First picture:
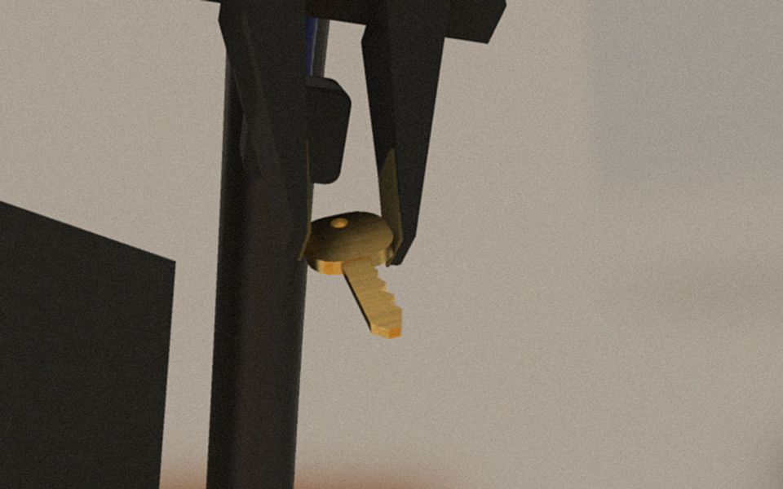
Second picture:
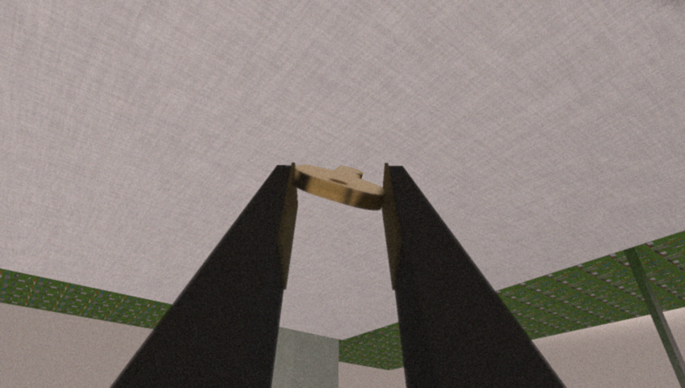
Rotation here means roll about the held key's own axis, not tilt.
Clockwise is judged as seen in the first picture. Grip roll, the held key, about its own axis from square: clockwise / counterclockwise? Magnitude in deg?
15.9 deg counterclockwise

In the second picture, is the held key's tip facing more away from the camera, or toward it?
Away

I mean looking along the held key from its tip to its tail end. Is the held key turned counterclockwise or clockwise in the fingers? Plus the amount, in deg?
15.9 deg counterclockwise

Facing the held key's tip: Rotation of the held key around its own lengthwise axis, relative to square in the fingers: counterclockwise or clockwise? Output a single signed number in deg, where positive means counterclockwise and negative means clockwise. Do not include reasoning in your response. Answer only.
15.9

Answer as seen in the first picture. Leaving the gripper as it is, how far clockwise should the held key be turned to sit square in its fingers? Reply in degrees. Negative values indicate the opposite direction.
15.9
